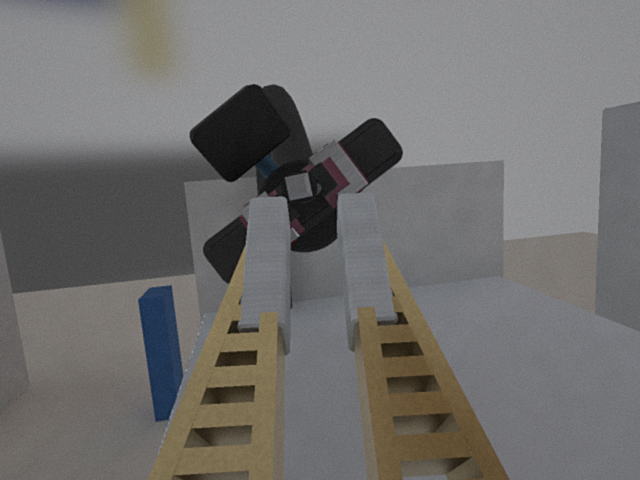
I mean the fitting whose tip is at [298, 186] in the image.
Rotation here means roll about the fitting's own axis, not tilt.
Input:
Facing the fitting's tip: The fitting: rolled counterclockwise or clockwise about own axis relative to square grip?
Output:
clockwise
